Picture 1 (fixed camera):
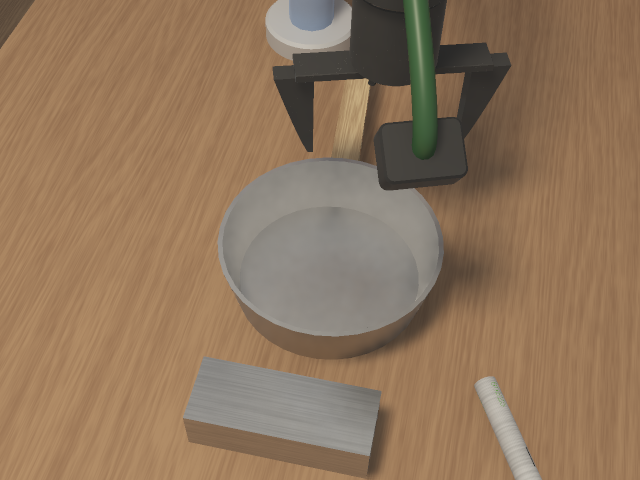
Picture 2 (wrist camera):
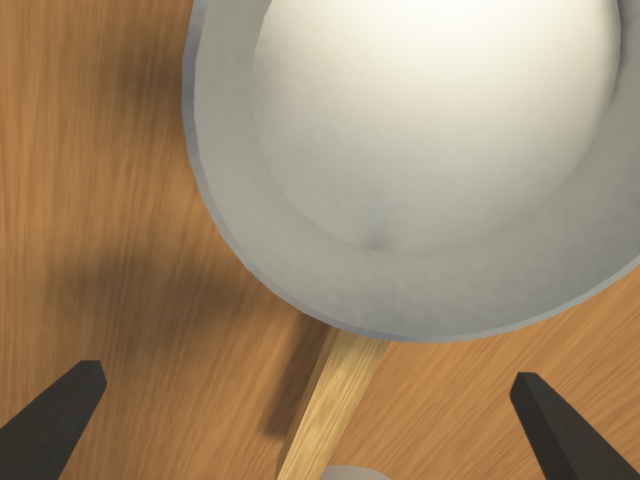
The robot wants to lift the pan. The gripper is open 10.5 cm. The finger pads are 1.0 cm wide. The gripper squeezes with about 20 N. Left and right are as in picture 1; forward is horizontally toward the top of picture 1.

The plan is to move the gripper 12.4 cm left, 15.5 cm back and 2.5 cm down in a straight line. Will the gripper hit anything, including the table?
No.
